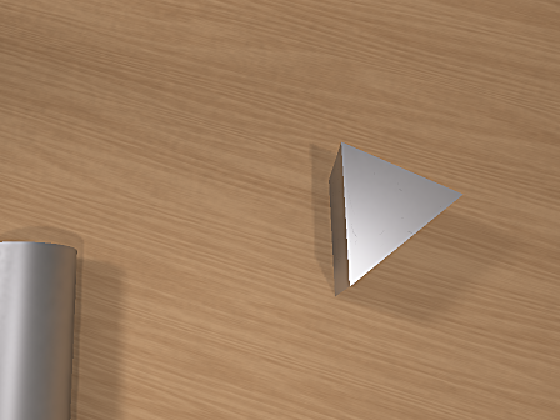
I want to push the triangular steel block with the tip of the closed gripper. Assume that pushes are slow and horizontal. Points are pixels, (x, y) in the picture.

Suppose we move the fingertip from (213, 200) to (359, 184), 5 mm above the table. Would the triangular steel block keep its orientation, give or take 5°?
No
